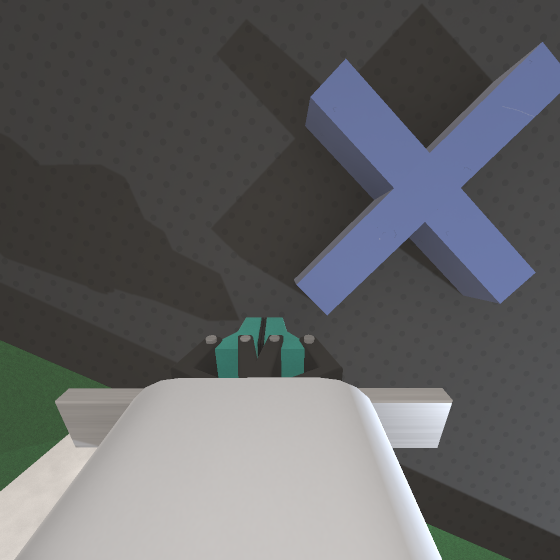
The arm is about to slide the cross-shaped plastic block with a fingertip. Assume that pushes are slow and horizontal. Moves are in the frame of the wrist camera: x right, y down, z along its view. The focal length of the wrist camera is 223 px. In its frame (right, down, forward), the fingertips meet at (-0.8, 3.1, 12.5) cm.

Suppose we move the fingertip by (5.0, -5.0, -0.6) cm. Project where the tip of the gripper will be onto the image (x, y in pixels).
(358, 245)

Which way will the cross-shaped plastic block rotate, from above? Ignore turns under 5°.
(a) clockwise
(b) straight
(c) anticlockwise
b

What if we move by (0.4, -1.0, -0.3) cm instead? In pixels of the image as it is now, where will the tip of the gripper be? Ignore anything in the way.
(272, 318)

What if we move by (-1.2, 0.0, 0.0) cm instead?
(243, 335)

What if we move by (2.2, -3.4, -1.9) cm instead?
(307, 273)
